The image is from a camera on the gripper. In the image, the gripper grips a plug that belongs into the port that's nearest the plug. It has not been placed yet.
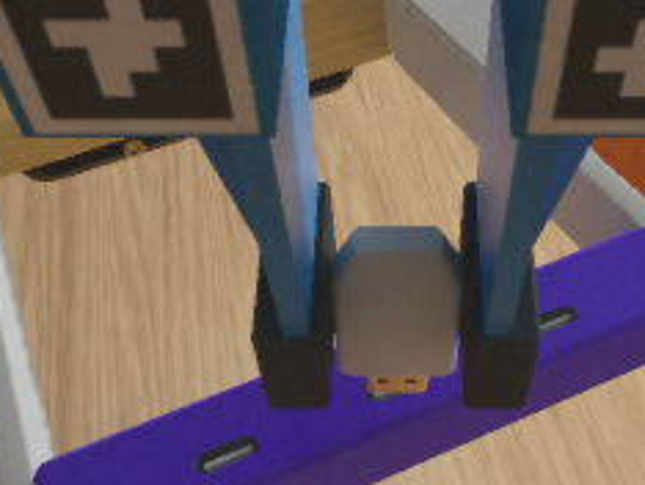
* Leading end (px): (396, 385)
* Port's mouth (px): (396, 384)
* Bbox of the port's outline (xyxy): [366, 367, 426, 401]
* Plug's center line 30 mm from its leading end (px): (397, 247)
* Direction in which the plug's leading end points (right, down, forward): [-0.01, 0.55, 0.83]
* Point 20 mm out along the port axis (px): (397, 304)
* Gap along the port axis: 5.0 mm
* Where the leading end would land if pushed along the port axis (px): (396, 403)
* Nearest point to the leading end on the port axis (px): (396, 366)
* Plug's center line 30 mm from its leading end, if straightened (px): (397, 247)
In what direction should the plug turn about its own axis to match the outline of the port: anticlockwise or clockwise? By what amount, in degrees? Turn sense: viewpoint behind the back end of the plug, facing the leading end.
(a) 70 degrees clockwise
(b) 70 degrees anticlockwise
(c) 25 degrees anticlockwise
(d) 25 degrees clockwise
c
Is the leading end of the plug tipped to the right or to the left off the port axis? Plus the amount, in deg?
0 degrees
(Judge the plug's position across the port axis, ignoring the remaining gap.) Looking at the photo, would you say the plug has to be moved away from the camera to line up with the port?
Yes
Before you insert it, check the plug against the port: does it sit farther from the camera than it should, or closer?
Closer
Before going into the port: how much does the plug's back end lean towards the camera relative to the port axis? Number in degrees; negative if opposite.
0
